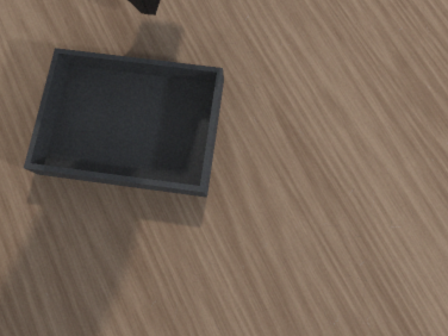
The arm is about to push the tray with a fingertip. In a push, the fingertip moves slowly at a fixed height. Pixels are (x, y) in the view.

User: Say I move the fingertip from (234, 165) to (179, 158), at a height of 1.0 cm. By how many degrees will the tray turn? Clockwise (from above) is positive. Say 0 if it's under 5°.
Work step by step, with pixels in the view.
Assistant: In the view, it goes mostly left.
The center of mass is at (131, 123).
The push's line passes below the center of mass.
Pushing left, below the center of mass, turns it clockwise.
Answer: 7
